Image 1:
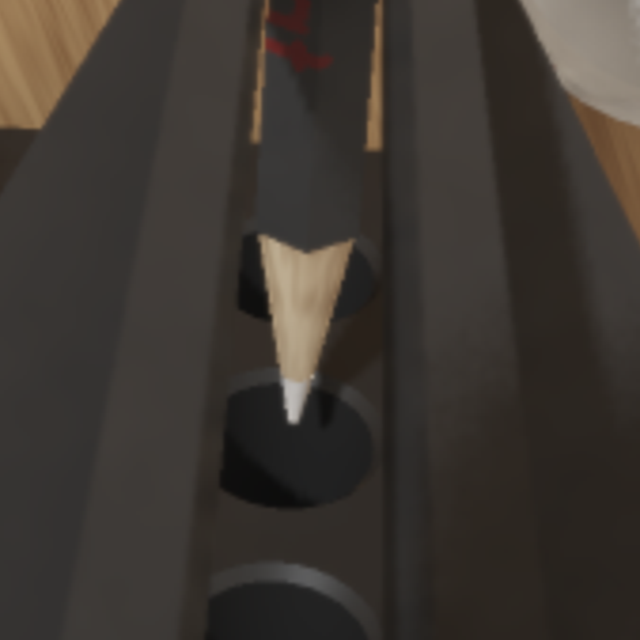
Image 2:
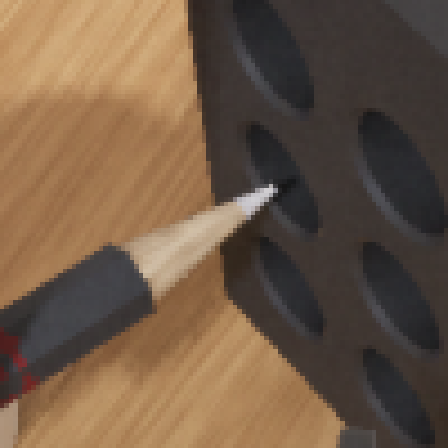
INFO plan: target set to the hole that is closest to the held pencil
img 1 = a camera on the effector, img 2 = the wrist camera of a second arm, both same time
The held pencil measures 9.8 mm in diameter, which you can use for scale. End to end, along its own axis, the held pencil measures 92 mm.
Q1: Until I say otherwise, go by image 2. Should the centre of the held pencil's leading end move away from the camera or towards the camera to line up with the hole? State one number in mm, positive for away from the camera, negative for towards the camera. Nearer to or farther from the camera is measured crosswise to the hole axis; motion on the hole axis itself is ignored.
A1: -1.7
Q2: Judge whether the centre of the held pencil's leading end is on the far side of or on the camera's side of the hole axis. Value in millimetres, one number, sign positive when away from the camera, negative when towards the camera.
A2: 1.7
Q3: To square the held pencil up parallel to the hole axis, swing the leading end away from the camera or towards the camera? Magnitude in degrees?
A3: 0 degrees
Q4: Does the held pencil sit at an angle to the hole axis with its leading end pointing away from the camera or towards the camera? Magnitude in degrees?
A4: 0 degrees
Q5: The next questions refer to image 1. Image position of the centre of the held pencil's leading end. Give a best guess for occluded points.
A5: (294, 418)
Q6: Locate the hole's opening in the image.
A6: (286, 435)
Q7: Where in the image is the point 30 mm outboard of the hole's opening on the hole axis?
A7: (305, 144)
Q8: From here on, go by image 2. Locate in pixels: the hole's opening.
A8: (278, 182)
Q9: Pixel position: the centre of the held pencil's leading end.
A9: (273, 188)
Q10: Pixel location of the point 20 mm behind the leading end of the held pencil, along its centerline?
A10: (142, 270)
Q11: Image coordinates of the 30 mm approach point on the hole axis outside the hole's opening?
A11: (77, 307)
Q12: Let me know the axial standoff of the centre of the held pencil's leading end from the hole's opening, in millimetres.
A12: 0.3 mm
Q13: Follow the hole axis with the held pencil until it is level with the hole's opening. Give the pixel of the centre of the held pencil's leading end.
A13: (275, 187)
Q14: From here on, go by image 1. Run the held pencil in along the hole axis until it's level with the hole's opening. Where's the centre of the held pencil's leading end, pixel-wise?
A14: (293, 421)
